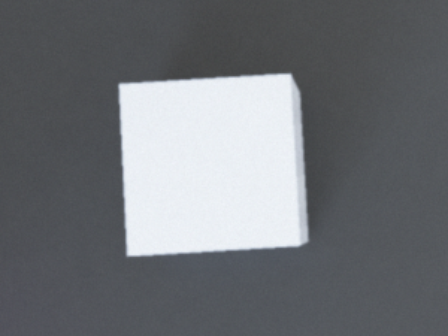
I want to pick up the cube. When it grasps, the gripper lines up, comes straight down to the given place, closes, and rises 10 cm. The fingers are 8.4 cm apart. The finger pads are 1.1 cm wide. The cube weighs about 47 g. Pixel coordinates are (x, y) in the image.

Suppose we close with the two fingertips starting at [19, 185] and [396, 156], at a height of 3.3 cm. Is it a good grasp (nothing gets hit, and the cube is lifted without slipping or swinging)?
Yes
